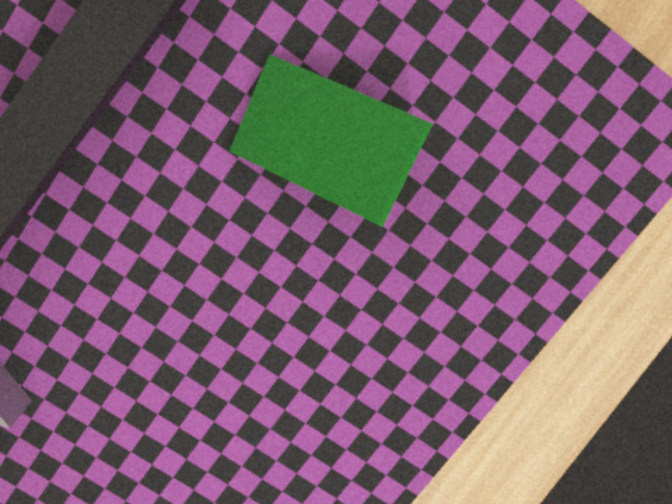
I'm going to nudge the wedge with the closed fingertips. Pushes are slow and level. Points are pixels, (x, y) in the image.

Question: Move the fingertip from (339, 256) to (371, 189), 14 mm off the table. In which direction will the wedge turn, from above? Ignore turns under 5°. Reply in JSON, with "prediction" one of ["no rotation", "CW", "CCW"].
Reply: {"prediction": "CCW"}
